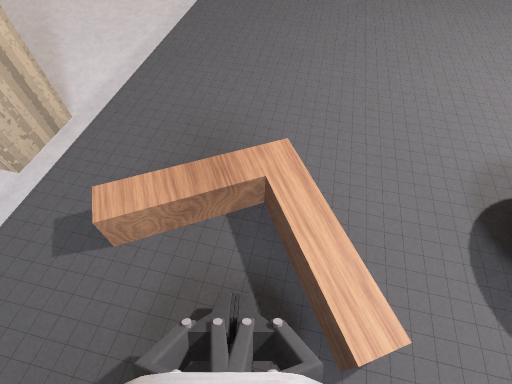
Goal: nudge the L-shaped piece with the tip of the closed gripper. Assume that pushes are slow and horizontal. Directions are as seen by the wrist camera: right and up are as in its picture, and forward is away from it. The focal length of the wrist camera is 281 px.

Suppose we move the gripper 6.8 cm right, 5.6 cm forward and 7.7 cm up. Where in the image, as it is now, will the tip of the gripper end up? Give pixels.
(327, 179)

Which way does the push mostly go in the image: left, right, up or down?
up

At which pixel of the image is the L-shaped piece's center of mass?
(253, 217)

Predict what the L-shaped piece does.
It slides, and turns counterclockwise by about 45° (seen from above).

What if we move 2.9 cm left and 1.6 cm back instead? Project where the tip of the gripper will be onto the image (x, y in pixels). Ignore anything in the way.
(179, 317)

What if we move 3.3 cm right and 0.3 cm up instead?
(292, 299)

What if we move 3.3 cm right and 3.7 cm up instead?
(292, 243)
